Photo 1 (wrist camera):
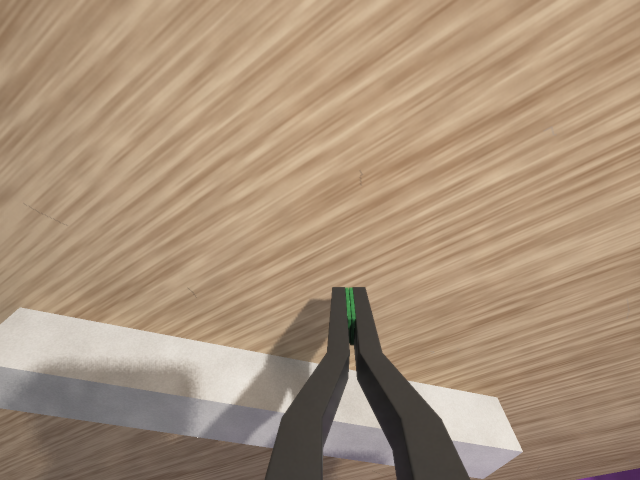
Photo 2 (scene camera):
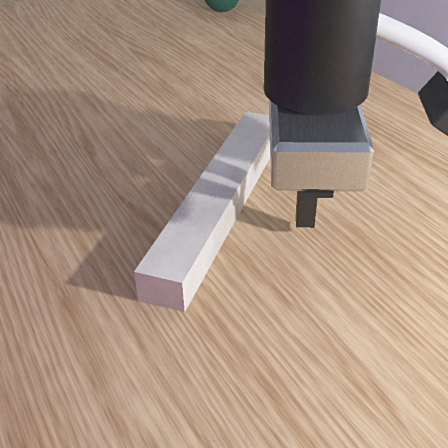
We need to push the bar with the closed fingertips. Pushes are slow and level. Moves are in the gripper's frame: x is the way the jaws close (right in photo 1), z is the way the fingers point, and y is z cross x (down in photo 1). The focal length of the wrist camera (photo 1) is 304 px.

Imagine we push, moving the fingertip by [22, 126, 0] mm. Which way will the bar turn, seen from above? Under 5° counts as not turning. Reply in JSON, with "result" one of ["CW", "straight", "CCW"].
{"result": "CW"}
